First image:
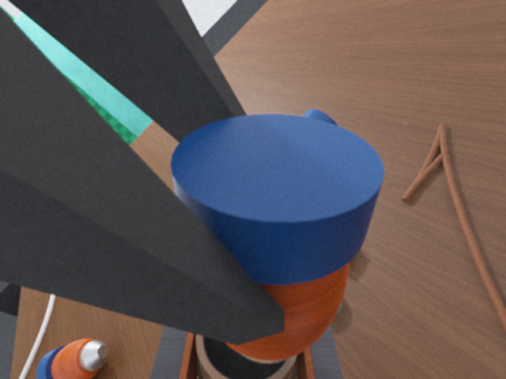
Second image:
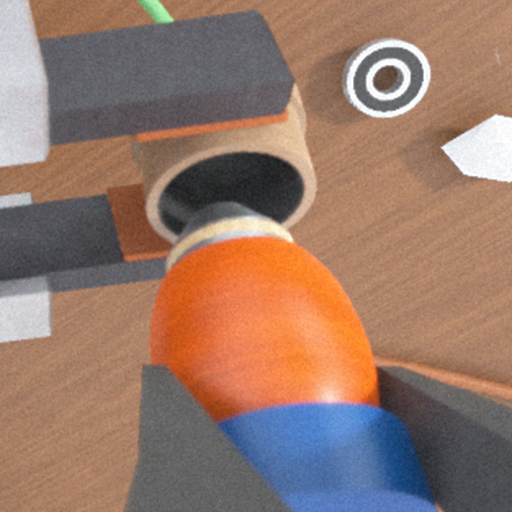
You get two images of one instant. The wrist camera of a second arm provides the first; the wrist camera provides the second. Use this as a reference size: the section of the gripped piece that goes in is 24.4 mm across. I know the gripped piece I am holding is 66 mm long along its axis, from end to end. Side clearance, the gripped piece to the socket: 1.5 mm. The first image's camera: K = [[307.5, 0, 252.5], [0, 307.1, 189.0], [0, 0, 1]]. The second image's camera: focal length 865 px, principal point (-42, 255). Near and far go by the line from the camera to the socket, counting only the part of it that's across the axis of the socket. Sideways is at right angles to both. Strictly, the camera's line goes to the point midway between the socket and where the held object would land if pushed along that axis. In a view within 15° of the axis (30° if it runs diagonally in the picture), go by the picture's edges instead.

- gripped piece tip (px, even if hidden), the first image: (265, 337)
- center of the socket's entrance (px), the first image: (247, 333)
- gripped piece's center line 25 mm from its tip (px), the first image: (268, 288)
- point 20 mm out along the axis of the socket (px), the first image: (248, 298)
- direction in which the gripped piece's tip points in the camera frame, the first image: [-0.01, 0.81, 0.58]
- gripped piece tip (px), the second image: (218, 220)
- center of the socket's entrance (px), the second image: (229, 200)
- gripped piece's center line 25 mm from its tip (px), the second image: (246, 322)
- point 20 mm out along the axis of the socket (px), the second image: (247, 282)
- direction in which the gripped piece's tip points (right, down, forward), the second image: [-0.02, -0.79, 0.62]
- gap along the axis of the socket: 0.4 mm
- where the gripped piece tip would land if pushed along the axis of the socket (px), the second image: (218, 218)
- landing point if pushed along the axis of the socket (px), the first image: (265, 338)

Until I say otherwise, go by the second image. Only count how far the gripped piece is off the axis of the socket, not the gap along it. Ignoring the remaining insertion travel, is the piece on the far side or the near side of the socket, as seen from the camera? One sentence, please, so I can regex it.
It is on the far side.

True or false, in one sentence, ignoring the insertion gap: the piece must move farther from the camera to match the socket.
False, it must not move farther from the camera.

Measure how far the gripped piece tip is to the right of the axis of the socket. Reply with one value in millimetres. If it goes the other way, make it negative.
-2.9

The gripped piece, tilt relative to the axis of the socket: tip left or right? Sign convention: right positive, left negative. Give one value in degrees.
-3
